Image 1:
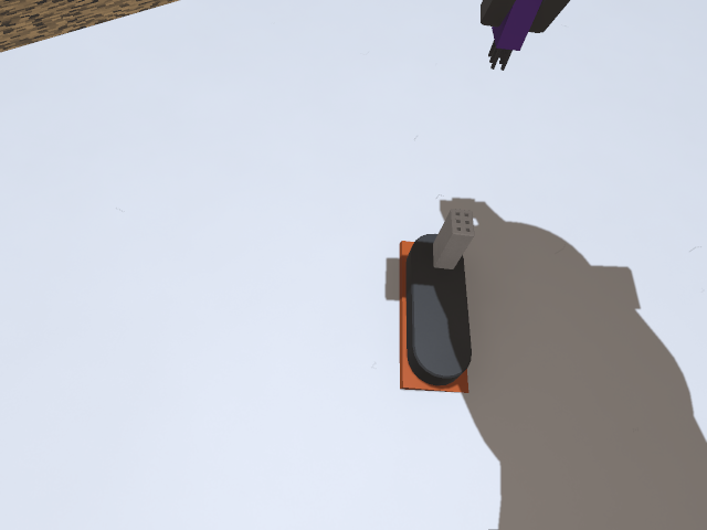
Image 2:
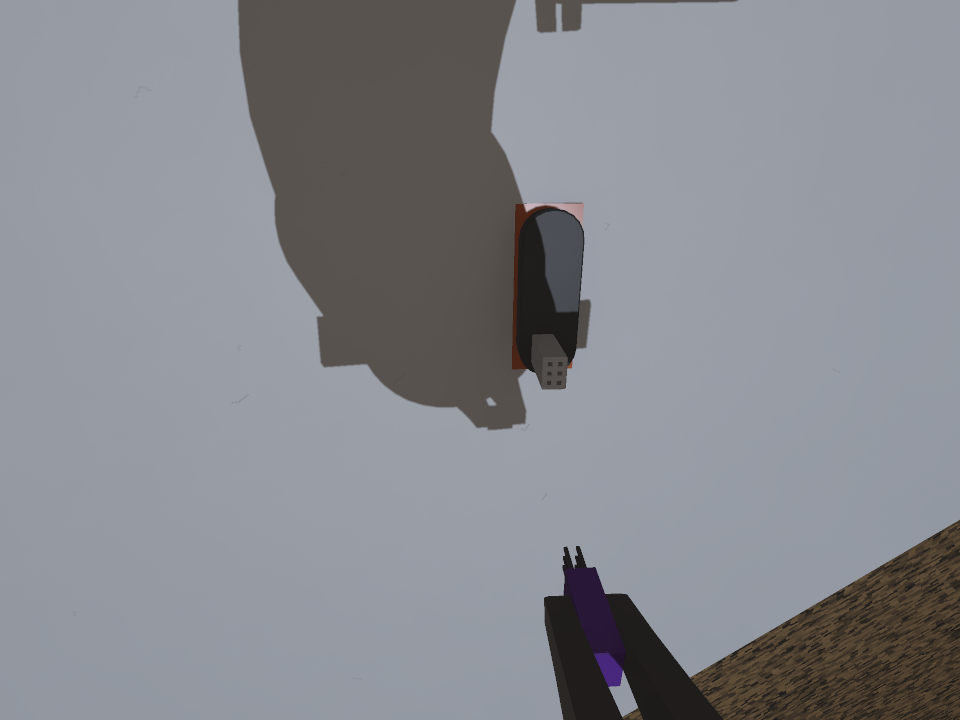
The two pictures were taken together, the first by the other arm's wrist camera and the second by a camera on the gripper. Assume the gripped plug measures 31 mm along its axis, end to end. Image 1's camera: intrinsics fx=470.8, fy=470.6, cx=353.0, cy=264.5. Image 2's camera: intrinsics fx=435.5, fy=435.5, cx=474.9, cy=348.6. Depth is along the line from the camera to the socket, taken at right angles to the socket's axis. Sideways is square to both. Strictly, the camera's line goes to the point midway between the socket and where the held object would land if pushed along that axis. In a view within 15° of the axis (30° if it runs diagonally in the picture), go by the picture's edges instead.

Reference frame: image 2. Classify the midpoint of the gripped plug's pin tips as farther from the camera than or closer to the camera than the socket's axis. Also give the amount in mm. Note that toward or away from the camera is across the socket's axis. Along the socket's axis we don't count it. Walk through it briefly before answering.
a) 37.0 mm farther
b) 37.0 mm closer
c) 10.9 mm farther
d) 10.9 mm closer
Image 2: tip at (570, 557), socket at (554, 373)
Image 1: tip at (495, 62), socket at (462, 221)
Let g be the gap along the axis, d the offset away from image 2's camera, and s the offset to the right in image 2
s ≈ -14.7 mm
In image 2 it looks 48.9 mm out along the axis: 0.44 g + 0.89 d + 0.1 s = 48.9
In image 1 it looks 53.3 mm out along the axis: 0.66 g + 0.51 d - 0.56 s = 53.3
Solving: g = 39.7 mm, d = 37.0 mm
Answer: a
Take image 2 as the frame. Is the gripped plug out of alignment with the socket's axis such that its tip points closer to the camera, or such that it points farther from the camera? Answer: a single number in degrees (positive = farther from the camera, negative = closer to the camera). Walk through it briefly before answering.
If it were straight, the gripped plug would be seen about 47° from end-on
It's seen about 49° from end-on
Its rear end leans 49 - 47 = 2° farther from the camera, so its tip points closer to the camera
Answer: -2
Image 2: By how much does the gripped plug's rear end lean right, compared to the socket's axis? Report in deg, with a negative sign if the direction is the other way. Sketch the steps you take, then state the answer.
Tip at (570, 557)
30 mm back along its center line: (604, 667)
If it were straight, that would be at (601, 664)
The difference has a component of 1.2 px right
At about 4.52 px/mm, that's 1.2 / 4.52 = 0.3 mm
Its rear end leans asin(0.3 / 30) = 1° that way, so its tip points left
Answer: 1
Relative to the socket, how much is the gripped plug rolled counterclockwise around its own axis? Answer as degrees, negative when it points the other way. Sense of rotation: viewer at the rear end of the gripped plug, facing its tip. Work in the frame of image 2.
1
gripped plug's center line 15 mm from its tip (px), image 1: (512, 20)
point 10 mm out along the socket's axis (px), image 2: (560, 386)
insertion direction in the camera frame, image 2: [-0.02, -0.34, 0.94]
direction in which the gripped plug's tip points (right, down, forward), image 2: [-0.05, -0.37, 0.93]
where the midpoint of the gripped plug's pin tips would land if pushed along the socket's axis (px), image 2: (546, 471)
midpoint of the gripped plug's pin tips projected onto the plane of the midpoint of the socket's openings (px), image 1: (458, 145)
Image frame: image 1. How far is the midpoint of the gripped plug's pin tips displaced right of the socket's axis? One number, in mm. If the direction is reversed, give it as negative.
-15.0
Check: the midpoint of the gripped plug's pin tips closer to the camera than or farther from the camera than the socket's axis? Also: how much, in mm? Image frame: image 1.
36.7 mm farther
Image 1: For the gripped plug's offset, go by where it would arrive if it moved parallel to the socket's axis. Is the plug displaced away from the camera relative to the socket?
Yes
